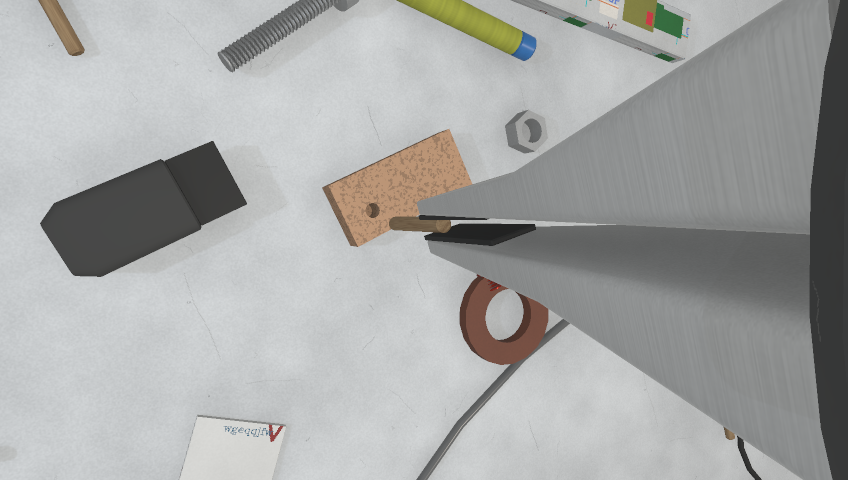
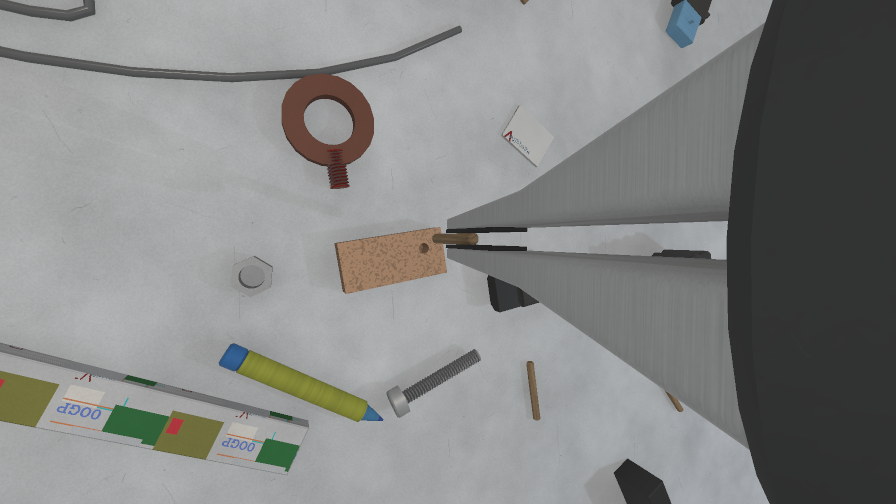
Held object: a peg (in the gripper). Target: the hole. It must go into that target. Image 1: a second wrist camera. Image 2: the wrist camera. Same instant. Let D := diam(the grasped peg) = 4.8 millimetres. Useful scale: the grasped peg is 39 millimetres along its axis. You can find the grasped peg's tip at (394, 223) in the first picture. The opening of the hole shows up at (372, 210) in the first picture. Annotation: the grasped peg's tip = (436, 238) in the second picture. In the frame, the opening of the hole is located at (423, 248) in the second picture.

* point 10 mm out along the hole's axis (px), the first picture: (381, 210)
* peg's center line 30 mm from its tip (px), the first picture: (430, 224)
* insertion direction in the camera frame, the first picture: [-0.41, -0.04, 0.91]
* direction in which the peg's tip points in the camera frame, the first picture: [-0.41, -0.04, 0.91]
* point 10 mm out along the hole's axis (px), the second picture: (430, 248)
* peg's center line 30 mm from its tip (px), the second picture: (463, 238)
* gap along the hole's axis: 18.4 mm
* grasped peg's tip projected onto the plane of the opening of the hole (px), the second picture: (423, 238)
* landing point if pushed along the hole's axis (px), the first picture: (377, 223)
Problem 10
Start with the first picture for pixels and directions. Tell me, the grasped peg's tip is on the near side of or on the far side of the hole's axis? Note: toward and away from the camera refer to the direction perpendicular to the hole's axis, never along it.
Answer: far side
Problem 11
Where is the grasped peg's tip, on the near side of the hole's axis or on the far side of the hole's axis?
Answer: far side
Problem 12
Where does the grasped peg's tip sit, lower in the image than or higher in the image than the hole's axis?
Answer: lower
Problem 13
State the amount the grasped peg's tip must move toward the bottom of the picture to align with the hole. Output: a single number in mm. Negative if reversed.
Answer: -4.9
